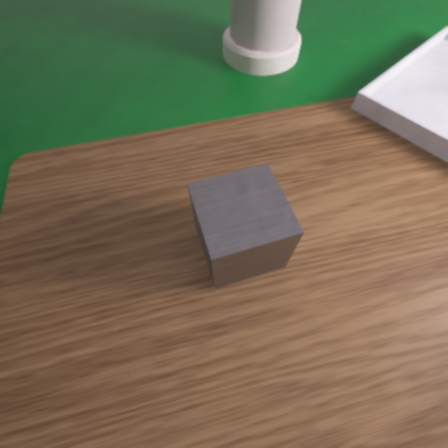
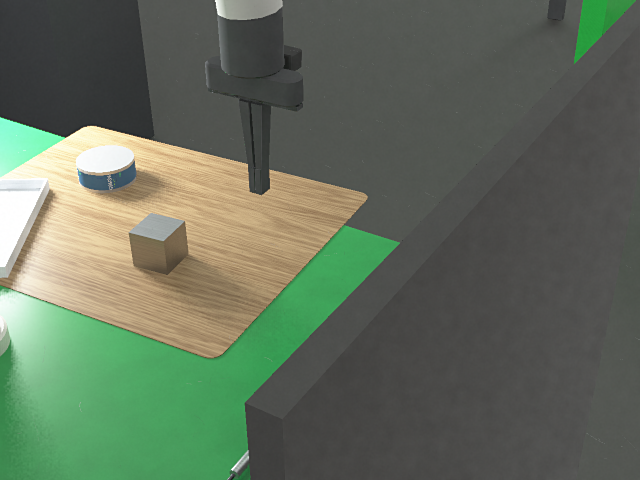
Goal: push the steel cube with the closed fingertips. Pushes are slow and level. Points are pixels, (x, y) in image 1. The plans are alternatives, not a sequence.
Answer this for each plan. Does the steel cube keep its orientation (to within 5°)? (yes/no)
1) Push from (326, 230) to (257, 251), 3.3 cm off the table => no
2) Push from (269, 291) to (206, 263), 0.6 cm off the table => no
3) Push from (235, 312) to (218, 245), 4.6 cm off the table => no
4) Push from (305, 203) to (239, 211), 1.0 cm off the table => no
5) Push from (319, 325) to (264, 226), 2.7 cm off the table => no
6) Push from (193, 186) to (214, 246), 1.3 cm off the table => no
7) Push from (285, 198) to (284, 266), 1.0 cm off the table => no
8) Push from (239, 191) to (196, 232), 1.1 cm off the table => no
